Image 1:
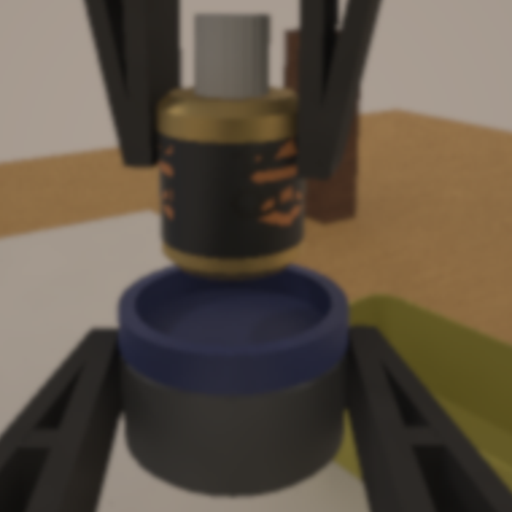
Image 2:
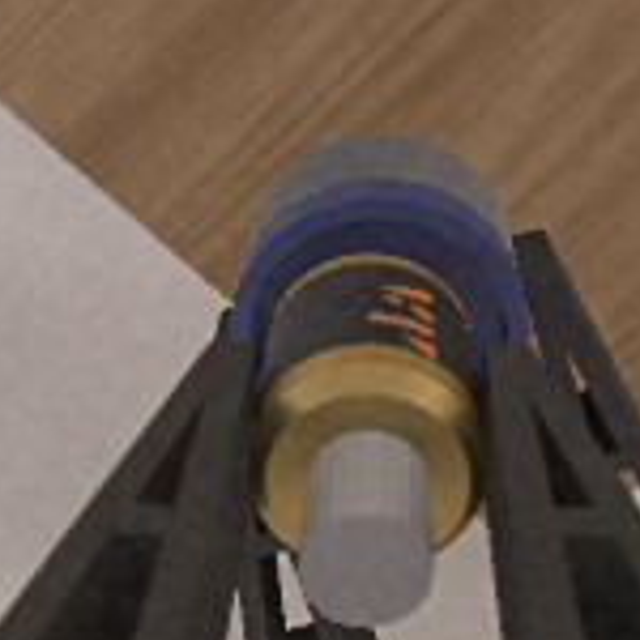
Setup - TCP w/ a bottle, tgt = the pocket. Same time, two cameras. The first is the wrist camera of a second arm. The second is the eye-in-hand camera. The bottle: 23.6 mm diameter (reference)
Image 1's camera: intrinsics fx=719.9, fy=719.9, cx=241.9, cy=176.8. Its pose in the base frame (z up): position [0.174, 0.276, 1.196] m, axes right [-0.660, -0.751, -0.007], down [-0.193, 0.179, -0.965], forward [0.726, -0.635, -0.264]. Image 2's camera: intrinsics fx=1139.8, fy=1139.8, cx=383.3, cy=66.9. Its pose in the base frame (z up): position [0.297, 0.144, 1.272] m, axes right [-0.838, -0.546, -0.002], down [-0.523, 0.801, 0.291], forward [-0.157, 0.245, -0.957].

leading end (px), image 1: (232, 257)
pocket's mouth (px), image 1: (233, 298)
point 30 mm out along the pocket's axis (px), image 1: (231, 118)
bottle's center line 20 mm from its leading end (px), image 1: (232, 139)
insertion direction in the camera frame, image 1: [0.01, 0.97, 0.25]
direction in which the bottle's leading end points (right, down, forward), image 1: [0.00, 0.97, 0.25]
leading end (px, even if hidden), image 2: (370, 337)
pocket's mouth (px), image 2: (379, 338)
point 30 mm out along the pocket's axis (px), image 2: (377, 492)
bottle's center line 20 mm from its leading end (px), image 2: (368, 436)
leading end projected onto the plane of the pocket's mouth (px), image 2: (371, 313)
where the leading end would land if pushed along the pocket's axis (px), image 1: (233, 289)
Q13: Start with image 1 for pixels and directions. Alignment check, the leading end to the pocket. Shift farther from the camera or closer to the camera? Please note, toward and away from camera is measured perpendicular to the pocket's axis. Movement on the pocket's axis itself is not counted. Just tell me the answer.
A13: closer
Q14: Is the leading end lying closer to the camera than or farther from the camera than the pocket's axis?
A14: farther
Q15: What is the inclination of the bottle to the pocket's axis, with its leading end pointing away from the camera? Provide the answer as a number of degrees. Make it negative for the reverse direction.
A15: 0
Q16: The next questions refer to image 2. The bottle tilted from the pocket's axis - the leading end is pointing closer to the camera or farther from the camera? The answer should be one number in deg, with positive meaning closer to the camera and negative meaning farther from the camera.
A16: 0
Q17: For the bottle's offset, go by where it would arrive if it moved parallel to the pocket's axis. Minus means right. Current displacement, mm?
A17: 1.1 mm
